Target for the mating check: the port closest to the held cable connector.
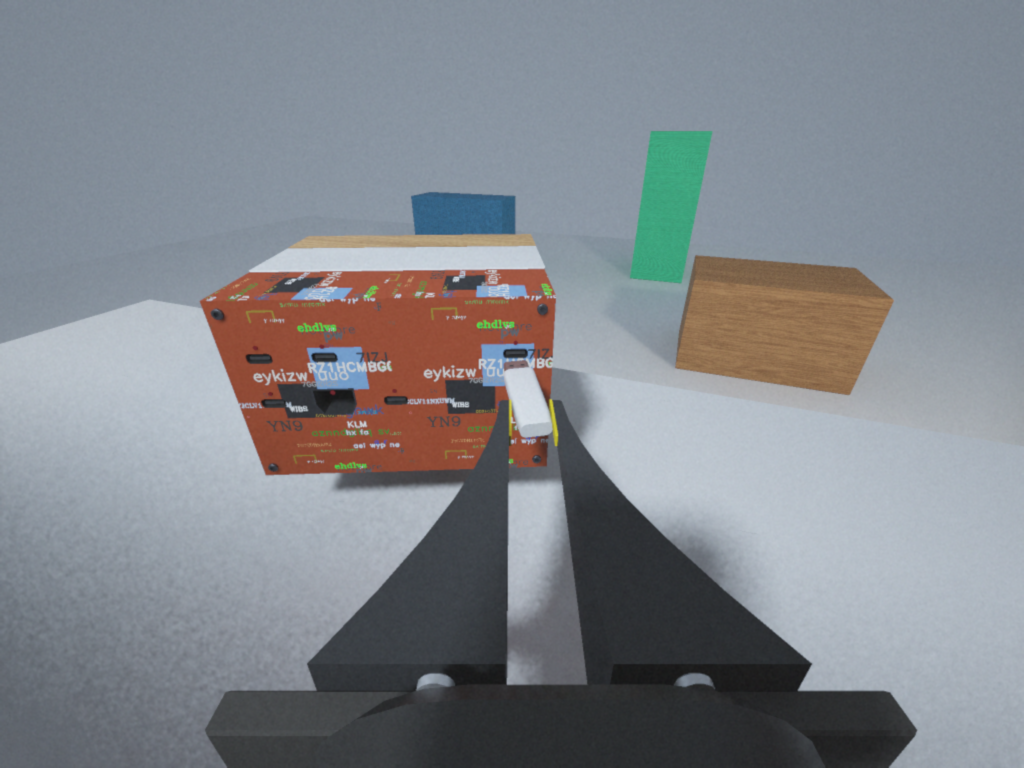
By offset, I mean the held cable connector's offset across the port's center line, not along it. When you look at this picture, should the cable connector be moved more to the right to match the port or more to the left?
right
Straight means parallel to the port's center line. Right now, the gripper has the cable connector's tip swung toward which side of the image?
Left
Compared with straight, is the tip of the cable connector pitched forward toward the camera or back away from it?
The tip is pitched forward toward the camera.
